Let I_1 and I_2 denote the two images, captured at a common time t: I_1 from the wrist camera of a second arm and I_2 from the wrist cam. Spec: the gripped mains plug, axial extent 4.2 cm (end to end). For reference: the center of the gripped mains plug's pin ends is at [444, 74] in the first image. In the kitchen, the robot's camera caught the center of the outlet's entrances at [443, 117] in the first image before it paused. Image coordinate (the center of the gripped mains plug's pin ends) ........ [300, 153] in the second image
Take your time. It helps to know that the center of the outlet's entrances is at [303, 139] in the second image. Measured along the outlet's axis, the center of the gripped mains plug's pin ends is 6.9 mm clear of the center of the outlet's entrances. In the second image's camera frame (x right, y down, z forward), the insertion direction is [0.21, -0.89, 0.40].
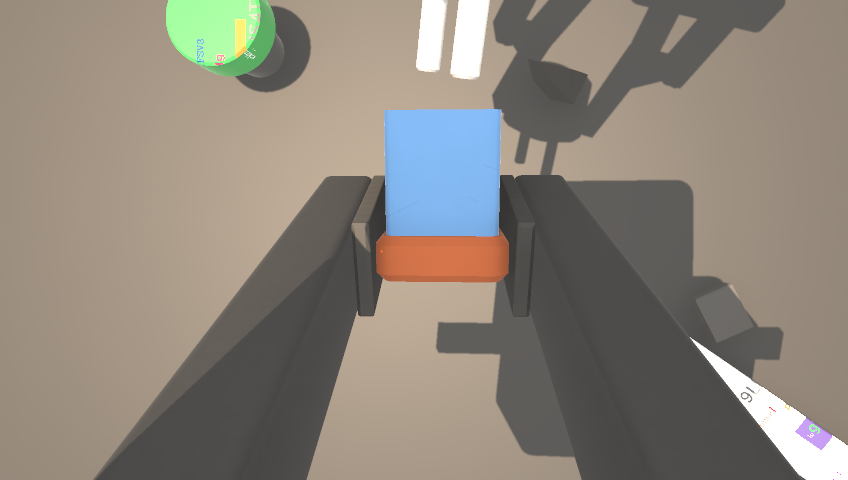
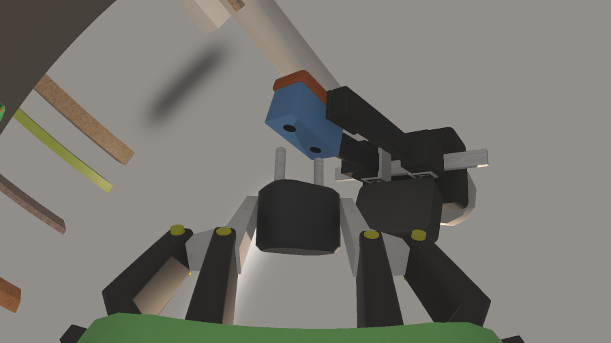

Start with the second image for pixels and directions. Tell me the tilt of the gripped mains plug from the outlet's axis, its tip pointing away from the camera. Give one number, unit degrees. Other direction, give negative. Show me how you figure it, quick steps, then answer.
If it were straight, the gripped mains plug would be seen about 64° from end-on
It's seen about 66° from end-on
Its back end leans 66 - 64 = 2° away from the camera, so its tip points toward the camera
Final answer: -2
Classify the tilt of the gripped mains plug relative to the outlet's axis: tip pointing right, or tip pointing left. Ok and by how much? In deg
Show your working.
Tip at [300, 153]
30 mm back along its center line: [298, 222]
If it were straight, that would be at [284, 219]
The difference has a component of 14.8 px right
At about 2.5 px/mm, that's 14.8 / 2.5 = 5.9 mm
Its back end leans asin(5.9 / 30) = 11° that way, so its tip points left
Final answer: Left, 11°
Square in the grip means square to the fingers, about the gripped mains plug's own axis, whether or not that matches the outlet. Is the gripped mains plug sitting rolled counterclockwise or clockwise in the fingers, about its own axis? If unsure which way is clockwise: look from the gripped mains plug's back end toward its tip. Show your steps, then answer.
Across its tip, its midline runs from [276, 147] to [322, 159]
Square in the fingers, that would run from [273, 153] to [327, 154]
So it's rolled about 31° clockwise
Final answer: Clockwise
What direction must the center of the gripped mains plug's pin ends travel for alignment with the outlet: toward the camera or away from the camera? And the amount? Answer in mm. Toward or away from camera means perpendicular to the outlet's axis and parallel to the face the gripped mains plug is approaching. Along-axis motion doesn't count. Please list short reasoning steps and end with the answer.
The second image: tip at [300, 153], outlet at [303, 139]
The first image: tip at [444, 74], outlet at [443, 117]
Let g be the gap along the axis, d the offset away from the second image's camera, and s the offset to the right in the second image
s ≈ 0.4 mm
In the second image it looks 6.3 mm out along the axis: 0.88 g + 0.48 d = 6.3
In the first image it looks 0.0 mm across the axis (right is positive): -0.71 d + 0.7 s = 0.0
Solving: g = 6.9 mm, d = 0.4 mm
Final answer: Toward, 0.4 mm
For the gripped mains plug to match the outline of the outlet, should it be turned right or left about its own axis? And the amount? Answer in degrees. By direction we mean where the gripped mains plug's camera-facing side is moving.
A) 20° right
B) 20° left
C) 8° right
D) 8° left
A
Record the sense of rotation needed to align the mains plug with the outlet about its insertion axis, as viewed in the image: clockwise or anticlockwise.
clockwise
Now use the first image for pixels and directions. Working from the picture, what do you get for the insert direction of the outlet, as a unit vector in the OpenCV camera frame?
[0.00, 0.99, 0.17]
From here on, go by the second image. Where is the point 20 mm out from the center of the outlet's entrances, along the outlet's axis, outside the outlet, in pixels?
[292, 180]
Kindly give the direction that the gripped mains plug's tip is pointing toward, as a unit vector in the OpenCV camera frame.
[0.02, -0.93, 0.36]
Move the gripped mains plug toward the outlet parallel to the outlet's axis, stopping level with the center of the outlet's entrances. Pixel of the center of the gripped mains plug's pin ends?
[303, 140]
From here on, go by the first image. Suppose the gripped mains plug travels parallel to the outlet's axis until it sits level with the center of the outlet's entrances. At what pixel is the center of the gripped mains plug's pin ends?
[444, 117]
